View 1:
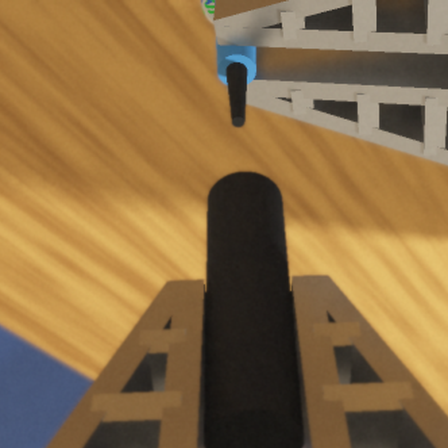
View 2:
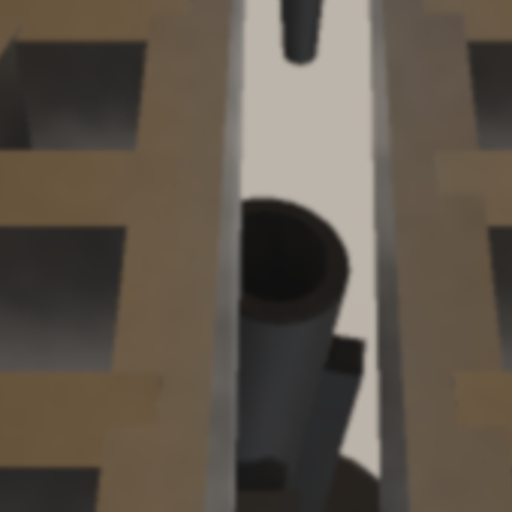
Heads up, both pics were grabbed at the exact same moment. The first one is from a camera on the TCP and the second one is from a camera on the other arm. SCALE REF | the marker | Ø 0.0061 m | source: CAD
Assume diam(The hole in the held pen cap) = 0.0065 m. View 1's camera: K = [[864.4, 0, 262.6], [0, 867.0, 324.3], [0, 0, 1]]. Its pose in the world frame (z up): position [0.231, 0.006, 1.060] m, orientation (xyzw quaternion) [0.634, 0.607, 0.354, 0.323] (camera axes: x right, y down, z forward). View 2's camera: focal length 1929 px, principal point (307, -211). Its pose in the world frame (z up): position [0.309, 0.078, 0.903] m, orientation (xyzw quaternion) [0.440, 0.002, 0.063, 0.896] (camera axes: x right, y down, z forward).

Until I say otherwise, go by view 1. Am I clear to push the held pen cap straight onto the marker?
Not yet. Swing the held pen cap's tail end 8.5 deg away from the camera, pivoting on its leading end. Move the held pen cap 1.3 mm away from the camera. Then push it straight on.
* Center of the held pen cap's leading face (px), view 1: (244, 201)
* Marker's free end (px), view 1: (238, 122)
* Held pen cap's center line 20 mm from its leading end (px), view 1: (249, 317)
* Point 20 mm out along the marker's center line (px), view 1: (242, 233)
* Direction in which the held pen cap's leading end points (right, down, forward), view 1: [-0.04, -0.70, 0.71]
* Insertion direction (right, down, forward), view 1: [-0.04, -0.80, 0.60]
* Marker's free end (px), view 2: (300, 53)
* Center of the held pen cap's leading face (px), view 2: (273, 255)
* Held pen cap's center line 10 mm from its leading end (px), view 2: (247, 361)
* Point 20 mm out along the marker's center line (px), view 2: (293, 290)
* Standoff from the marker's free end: 16.0 mm
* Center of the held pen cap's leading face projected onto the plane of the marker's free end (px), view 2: (276, 61)
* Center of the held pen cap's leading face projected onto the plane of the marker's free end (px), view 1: (241, 114)
